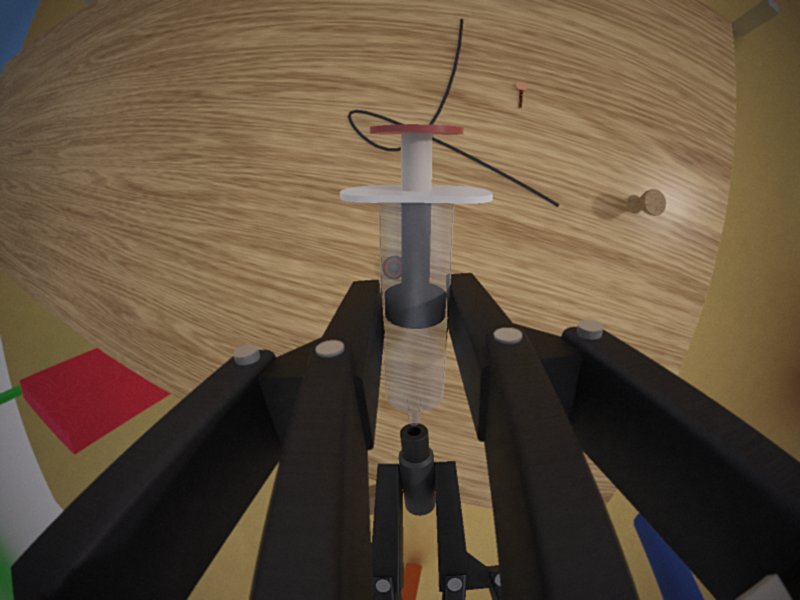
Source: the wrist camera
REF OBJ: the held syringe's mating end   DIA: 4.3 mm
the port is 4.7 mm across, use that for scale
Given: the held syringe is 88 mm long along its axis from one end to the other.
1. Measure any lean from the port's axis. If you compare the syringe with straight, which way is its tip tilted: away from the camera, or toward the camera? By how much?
Away from the camera, 4 degrees
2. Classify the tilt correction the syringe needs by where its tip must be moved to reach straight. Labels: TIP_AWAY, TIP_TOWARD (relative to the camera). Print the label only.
TIP_TOWARD
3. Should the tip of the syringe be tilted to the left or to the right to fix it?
The tip should be tilted to the right.
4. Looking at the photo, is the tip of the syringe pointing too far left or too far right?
It's pointing too far left.
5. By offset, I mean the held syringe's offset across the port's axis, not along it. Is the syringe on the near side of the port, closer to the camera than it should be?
No
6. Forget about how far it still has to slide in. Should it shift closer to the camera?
Yes
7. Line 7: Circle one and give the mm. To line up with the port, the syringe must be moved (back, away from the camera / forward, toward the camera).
Forward, toward the camera, 1.2 mm
